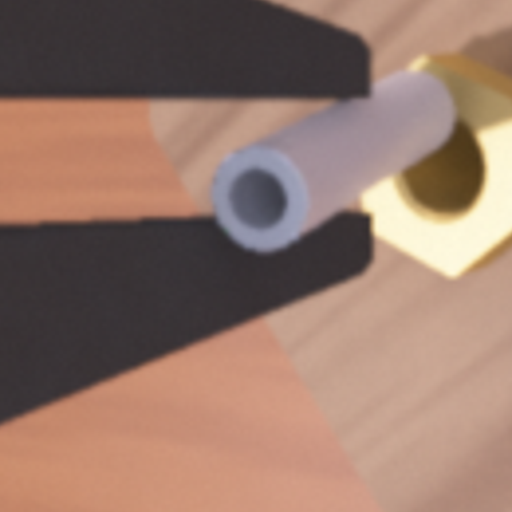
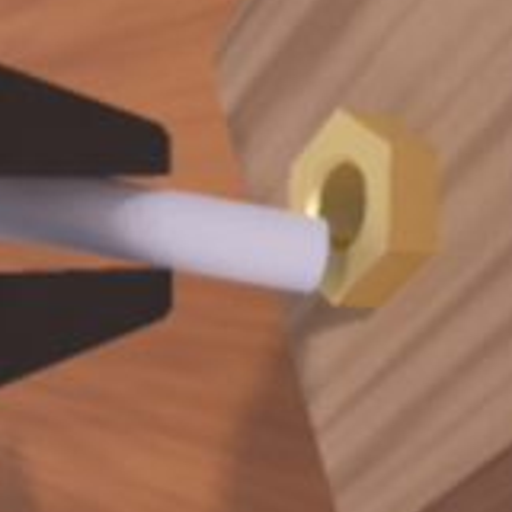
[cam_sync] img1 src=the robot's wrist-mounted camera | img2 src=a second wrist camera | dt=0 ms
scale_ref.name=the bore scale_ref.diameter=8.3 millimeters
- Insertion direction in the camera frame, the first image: [0.67, -0.13, 0.73]
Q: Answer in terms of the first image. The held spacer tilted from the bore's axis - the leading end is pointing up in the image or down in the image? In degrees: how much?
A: Up, 8°
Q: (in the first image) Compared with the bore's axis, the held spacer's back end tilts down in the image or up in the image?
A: Down
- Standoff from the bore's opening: 0.0023 m
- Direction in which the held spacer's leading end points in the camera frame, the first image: [0.45, -0.22, 0.86]
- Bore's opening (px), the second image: (336, 205)
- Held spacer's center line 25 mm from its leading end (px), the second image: (50, 207)
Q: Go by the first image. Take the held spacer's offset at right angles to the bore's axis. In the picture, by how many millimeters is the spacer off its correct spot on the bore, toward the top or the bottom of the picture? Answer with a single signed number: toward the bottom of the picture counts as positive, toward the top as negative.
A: -4.8 mm
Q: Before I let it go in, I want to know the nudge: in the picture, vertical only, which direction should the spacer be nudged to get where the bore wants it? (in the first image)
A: Down
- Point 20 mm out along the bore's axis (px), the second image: (143, 186)
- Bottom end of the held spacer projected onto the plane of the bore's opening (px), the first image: (428, 109)
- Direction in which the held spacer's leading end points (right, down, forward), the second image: [0.98, 0.17, 0.10]
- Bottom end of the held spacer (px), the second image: (314, 255)
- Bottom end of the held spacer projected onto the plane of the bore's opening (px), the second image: (335, 256)
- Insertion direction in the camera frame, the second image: [0.94, 0.07, 0.34]
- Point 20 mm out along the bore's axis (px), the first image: (290, 197)
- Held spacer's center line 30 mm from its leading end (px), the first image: (268, 193)
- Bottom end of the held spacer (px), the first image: (412, 112)
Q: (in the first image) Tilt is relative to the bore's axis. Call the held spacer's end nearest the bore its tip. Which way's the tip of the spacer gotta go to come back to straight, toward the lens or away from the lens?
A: Toward
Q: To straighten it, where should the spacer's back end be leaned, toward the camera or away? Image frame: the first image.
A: It should be leaned away from the camera.
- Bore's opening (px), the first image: (437, 166)
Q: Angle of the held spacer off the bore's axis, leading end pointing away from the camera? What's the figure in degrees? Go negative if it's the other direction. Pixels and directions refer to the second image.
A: -15
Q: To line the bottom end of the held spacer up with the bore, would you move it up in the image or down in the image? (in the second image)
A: Up
